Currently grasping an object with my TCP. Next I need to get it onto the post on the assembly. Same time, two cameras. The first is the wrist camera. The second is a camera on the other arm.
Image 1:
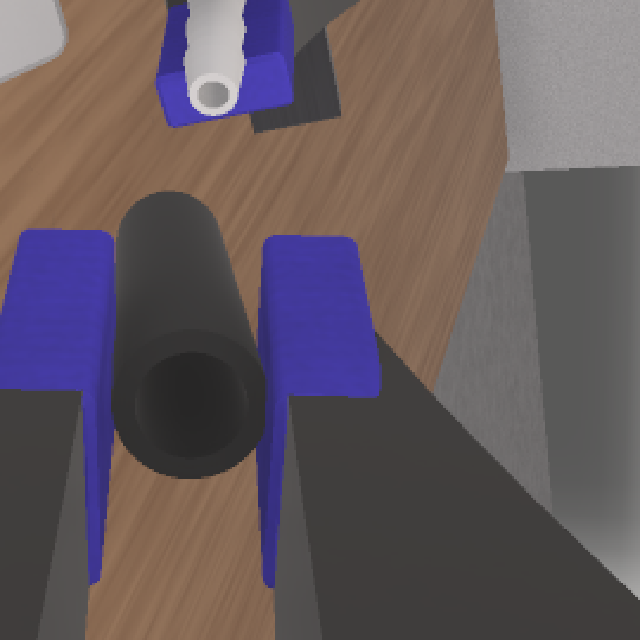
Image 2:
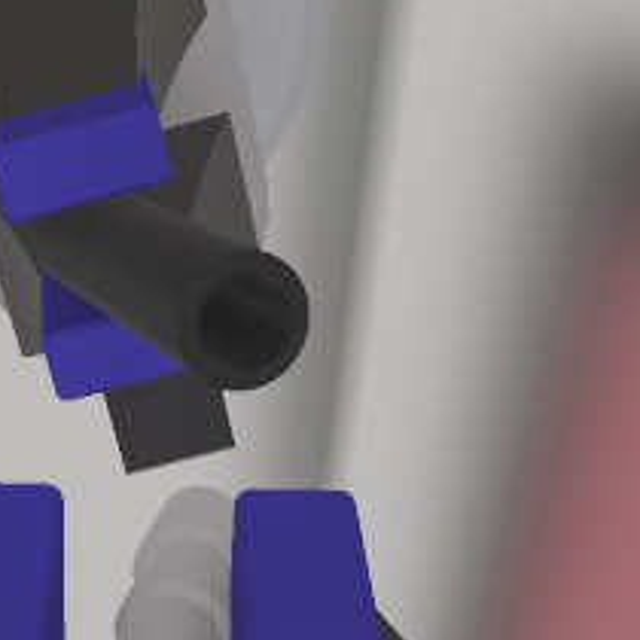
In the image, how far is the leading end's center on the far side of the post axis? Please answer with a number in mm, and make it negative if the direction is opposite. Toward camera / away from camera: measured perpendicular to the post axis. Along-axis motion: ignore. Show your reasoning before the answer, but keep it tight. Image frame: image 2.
Image 2: leading end at (245, 322), post at (201, 523)
Image 1: leading end at (169, 243), post at (213, 94)
Let g be the gap along the axis, d the offset away from image 2's camera, and s the offset to the right in image 2
s ≈ -0.3 mm
In image 2 it looks 13.1 mm out along the axis: 0.49 g - 0.87 d = 13.1
In image 1 it looks -3.4 mm across the axis (right is positive): 0.9 d + 0.44 s = -3.4
Solving: g = 20.3 mm, d = -3.6 mm
=> -3.6

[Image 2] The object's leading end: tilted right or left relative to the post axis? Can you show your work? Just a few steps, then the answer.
Leading end at (245, 322)
30 mm back along its center line: (115, 250)
If it were straight, that would be at (282, 178)
The difference has a component of 144.8 px left
At about 12.67 px/mm, that's 144.8 / 12.67 = 11.4 mm
Its back end leans asin(11.4 / 30) = 22° that way, so its leading end points right
=> Right

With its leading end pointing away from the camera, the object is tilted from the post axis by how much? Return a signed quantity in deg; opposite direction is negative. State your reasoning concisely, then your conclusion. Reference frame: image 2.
Leading end at (245, 322)
30 mm back along its center line: (115, 250)
If it were straight, that would be at (282, 178)
The difference has a component of 96.2 px away from the camera
At about 12.42 px/mm, that's 96.2 / 12.42 = 7.7 mm
Its back end leans asin(7.7 / 30) = 15° that way, so its leading end points towards the camera
=> -15
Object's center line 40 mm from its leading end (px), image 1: (190, 401)
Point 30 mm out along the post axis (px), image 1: (206, 310)
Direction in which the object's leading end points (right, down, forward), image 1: [-0.07, -0.37, 0.93]
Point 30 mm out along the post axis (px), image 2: (251, 319)
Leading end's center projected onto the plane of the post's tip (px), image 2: (209, 465)
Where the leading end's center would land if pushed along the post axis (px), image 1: (177, 104)
